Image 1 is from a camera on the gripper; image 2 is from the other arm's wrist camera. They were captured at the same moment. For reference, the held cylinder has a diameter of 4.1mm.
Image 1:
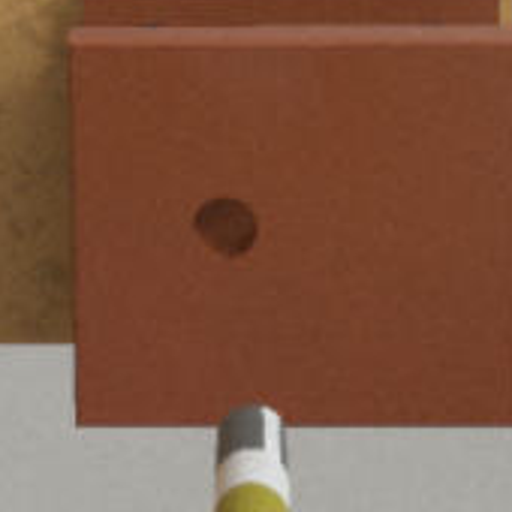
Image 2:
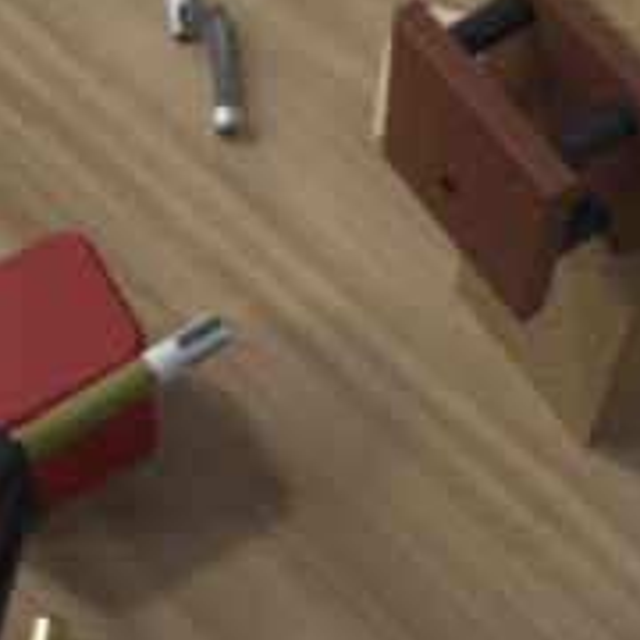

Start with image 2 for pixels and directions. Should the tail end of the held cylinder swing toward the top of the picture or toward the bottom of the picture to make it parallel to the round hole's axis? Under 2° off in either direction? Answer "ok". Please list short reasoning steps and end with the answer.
Tip at (221, 327)
20 mm back along its center line: (76, 415)
If it were straight, that would be at (76, 415)
The difference has a component of 0.0 px toward the top of the picture
At about 8.71 px/mm, that's 0.0 / 8.71 = 0.0 mm
Its tail end leans asin(0.0 / 20) = 0° that way
Final answer: ok

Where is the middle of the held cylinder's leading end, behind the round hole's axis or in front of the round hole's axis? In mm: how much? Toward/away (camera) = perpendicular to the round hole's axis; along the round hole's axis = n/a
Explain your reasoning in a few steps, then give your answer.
Image 2: tip at (221, 327), round hole at (450, 190)
Image 1: tip at (251, 437), round hole at (225, 228)
Let g be the gap along the axis, d the offset away from image 2's camera, and s the offset downward in image 2
s ≈ -0.3 mm
In image 2 it looks 32.0 mm out along the axis: 0.94 g + 0.35 d = 32.0
In image 1 it looks 1.8 mm across the axis (right is positive): -0.94 d - 0.35 s = 1.8
Solving: g = 34.7 mm, d = -1.8 mm
Final answer: In front, 1.8 mm
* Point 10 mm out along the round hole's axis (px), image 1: (223, 277)
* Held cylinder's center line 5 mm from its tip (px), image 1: (251, 476)
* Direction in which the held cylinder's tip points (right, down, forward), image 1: [0.03, -0.14, 0.99]
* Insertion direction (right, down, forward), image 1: [0.03, -0.14, 0.99]
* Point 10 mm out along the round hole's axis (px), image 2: (386, 229)
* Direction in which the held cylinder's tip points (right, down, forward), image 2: [0.84, -0.45, 0.31]
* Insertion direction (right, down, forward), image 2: [0.84, -0.45, 0.31]
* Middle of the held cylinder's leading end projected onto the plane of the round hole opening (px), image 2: (454, 185)
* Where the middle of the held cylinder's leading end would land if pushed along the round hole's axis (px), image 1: (249, 234)
